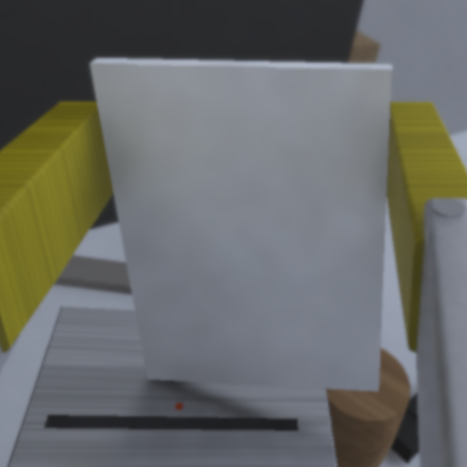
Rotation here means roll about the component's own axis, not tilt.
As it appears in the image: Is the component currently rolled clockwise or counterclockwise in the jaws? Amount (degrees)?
4° clockwise

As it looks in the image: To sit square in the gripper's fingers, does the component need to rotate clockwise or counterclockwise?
Counterclockwise

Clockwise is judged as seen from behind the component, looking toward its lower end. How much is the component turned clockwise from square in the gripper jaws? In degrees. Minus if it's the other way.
4

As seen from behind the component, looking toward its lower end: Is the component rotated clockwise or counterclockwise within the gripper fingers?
Clockwise

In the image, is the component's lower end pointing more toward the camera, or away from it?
Away
